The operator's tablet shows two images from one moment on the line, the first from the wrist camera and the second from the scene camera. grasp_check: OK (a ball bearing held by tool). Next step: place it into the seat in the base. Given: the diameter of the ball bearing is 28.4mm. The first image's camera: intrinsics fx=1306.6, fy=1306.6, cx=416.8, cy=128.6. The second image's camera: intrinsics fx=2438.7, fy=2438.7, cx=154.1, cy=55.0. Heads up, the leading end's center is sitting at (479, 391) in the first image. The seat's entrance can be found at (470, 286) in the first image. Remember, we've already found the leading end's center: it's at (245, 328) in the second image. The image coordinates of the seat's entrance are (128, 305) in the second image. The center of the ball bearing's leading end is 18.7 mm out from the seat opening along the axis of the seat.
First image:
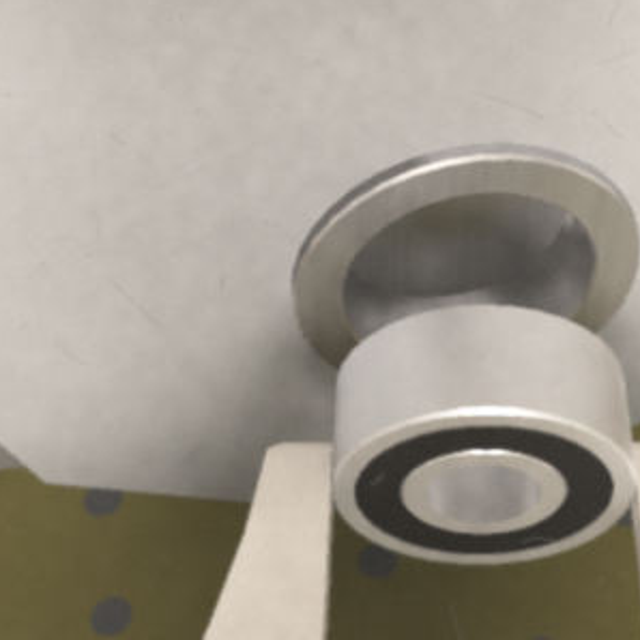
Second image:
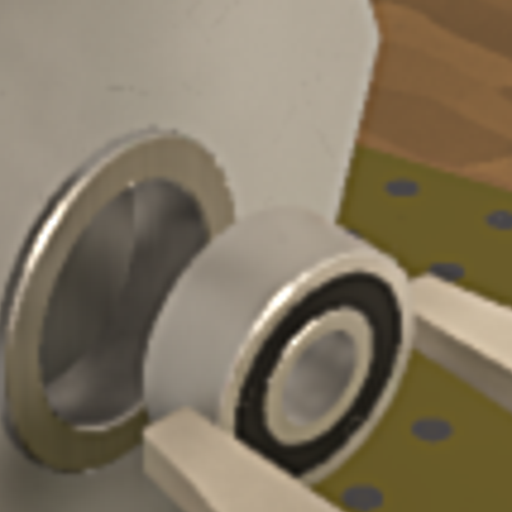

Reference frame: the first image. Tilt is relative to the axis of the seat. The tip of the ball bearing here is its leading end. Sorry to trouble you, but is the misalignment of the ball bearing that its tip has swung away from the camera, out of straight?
No

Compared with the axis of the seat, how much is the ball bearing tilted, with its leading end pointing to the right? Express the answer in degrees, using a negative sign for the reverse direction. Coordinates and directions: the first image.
10

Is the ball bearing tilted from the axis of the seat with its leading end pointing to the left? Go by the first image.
no

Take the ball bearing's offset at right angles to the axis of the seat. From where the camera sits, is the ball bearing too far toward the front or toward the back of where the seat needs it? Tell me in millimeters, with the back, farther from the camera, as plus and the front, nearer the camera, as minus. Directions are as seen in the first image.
-6.5 mm

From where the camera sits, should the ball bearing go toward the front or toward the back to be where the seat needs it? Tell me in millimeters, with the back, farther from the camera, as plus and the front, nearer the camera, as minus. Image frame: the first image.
+6.5 mm
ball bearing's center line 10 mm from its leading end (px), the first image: (483, 483)
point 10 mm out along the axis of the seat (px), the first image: (487, 356)
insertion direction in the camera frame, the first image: [-0.16, -0.66, 0.73]
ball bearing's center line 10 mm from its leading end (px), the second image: (311, 372)
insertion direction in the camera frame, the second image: [-0.77, -0.27, 0.58]
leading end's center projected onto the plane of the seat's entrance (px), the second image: (109, 270)
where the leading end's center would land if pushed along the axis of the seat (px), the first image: (446, 253)

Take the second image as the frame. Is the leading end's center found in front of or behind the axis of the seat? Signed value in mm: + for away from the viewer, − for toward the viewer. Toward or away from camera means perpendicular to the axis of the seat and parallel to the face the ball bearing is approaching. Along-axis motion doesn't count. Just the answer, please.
-6.1

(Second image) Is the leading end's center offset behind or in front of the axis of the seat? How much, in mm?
in front, 6.1 mm
